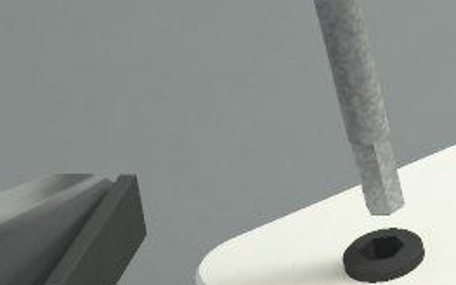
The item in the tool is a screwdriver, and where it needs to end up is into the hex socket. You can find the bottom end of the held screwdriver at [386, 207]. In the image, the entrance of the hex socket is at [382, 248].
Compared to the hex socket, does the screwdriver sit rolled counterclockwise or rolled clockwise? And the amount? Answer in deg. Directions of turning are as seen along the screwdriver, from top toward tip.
13 degrees clockwise
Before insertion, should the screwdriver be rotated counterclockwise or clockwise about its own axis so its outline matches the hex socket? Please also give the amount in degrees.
13 degrees counterclockwise
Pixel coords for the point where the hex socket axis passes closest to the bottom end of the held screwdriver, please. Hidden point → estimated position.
[373, 208]
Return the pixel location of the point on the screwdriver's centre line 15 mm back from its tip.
[359, 97]
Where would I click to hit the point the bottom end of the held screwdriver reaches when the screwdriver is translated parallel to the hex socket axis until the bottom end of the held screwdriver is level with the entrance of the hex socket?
[395, 246]
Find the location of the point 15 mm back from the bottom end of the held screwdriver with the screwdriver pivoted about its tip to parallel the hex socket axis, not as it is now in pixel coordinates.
[361, 98]
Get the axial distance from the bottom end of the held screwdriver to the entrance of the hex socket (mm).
5.7
